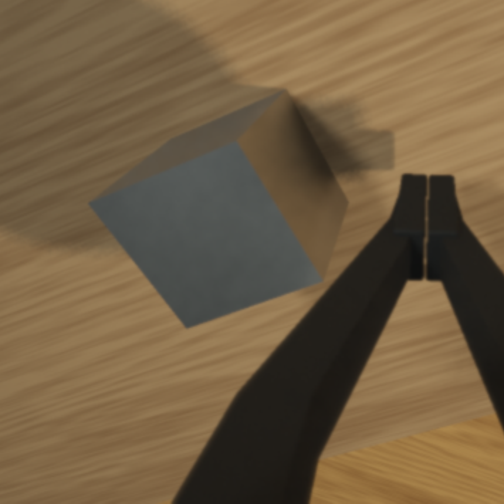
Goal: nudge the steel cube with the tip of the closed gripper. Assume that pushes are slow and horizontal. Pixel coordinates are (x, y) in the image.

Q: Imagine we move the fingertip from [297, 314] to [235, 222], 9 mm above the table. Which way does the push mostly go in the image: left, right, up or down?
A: up

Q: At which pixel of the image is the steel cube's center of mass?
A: [239, 202]

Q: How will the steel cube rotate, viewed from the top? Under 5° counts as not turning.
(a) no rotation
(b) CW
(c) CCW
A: b
